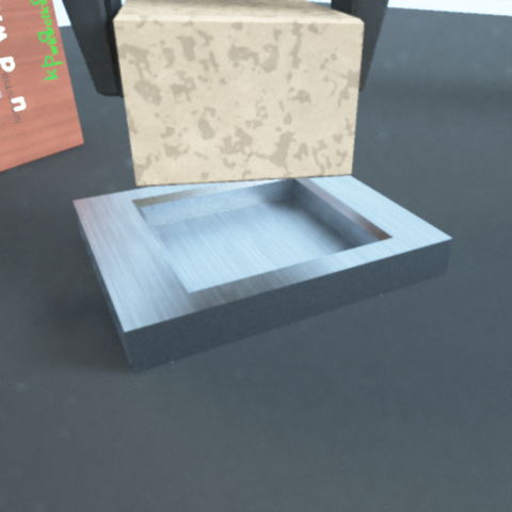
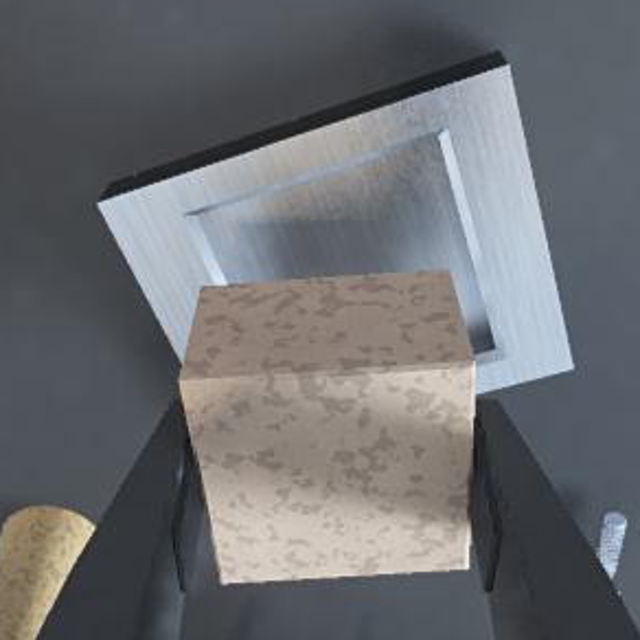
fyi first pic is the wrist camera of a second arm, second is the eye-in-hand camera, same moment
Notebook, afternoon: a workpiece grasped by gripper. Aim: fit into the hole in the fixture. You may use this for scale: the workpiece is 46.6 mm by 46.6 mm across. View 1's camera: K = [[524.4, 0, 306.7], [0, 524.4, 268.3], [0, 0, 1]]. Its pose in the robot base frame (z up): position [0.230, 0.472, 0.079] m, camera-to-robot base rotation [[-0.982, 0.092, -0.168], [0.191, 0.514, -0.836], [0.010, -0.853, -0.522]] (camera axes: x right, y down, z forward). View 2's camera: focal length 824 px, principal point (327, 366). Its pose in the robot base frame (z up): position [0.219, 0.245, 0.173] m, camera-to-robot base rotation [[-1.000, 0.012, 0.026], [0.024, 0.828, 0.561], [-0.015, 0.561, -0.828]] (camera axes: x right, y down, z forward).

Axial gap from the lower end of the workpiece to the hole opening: 23 mm
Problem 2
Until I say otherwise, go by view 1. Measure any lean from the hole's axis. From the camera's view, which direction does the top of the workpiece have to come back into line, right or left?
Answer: Left
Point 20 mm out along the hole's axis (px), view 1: (250, 151)
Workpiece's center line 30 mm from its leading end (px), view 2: (335, 475)
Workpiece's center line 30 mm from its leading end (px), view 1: (231, 18)
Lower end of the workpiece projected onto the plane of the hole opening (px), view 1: (240, 230)
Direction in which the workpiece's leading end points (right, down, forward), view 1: [-0.04, 0.86, 0.51]
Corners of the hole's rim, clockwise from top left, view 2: (194, 219), (439, 140), (497, 354), (283, 411)
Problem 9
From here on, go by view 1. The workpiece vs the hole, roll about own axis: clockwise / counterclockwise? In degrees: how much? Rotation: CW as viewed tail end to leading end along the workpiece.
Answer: Clockwise, 15°
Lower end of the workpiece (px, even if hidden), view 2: (332, 377)
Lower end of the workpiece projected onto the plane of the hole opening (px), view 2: (333, 318)
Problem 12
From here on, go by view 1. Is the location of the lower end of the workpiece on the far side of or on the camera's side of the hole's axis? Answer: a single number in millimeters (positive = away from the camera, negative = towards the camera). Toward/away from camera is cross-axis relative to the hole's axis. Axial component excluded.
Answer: -8
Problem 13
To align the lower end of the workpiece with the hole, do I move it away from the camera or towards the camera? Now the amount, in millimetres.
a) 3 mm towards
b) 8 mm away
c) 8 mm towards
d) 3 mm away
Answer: b
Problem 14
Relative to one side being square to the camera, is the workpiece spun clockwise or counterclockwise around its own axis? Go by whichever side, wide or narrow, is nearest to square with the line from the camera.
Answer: Counterclockwise
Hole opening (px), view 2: (353, 290)
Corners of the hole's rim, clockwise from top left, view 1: (139, 201), (293, 172), (383, 236), (194, 286)
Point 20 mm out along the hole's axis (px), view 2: (354, 338)
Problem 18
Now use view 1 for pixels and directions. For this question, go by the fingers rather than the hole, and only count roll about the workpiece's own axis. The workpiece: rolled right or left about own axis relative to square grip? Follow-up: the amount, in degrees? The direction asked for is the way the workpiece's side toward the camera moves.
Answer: Right, 4°
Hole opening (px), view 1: (254, 217)
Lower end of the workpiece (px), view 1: (235, 148)
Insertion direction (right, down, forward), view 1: [-0.01, 0.85, 0.52]
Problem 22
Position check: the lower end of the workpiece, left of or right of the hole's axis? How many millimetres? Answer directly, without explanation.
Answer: Left, 4 mm
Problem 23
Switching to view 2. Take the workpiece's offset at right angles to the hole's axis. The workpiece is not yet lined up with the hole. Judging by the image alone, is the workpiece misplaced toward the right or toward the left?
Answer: Toward the left
